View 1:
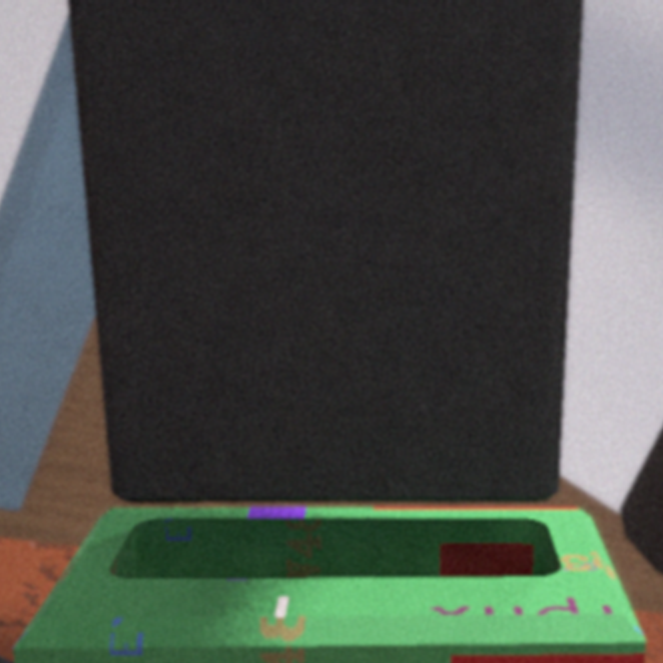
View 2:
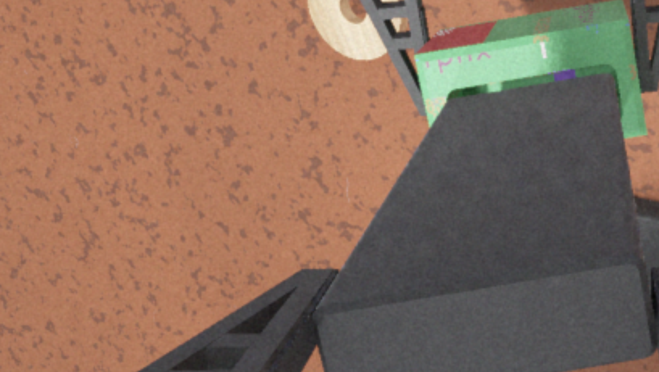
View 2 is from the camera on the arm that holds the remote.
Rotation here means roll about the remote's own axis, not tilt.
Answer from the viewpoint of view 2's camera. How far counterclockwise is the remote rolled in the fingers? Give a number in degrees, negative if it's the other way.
10
